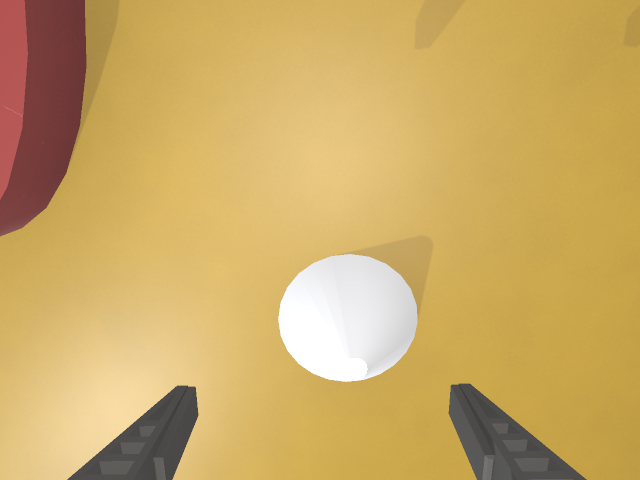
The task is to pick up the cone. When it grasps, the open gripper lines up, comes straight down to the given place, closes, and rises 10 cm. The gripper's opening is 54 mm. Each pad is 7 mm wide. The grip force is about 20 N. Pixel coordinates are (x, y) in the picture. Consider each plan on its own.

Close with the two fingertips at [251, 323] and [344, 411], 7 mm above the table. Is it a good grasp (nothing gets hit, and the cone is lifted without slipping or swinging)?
No.

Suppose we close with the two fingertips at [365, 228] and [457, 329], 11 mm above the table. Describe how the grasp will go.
The fingers miss it, and close on air.
